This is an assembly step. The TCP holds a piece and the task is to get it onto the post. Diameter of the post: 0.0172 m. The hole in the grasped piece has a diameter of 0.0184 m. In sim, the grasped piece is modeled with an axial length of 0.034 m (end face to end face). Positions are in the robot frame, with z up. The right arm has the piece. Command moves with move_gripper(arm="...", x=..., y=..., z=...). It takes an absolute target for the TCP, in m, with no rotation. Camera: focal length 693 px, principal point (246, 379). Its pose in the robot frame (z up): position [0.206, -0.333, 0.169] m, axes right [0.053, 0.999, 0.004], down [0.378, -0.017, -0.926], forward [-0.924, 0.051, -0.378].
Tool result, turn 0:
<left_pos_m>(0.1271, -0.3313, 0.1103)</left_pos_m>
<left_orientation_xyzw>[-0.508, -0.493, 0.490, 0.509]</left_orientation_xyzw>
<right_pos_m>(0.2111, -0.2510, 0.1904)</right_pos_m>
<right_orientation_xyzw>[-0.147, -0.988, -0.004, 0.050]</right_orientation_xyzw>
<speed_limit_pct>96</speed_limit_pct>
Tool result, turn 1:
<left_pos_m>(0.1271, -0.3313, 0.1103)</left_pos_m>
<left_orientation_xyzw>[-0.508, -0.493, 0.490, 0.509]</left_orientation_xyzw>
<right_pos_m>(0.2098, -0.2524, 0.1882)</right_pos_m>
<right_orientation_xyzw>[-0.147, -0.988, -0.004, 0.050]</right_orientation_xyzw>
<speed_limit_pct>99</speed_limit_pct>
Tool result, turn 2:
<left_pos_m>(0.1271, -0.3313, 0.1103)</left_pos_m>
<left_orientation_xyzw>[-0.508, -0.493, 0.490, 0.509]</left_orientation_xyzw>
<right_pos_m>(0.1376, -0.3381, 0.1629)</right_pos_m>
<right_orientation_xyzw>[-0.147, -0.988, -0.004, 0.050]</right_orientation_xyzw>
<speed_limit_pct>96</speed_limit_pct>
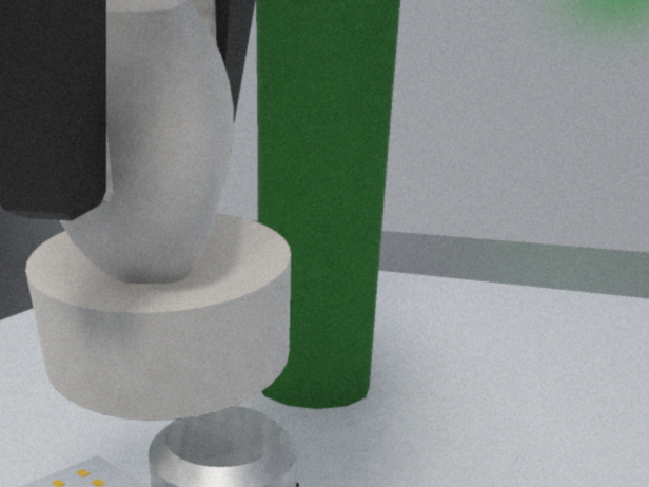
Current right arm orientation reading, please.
[-0.147, -0.988, -0.004, 0.050]

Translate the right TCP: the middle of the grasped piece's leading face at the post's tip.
move_gripper(arm="right", x=0.1381, y=-0.3323, z=0.1530)

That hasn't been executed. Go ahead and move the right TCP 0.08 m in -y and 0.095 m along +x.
move_gripper(arm="right", x=0.2326, y=-0.4181, z=0.1629)
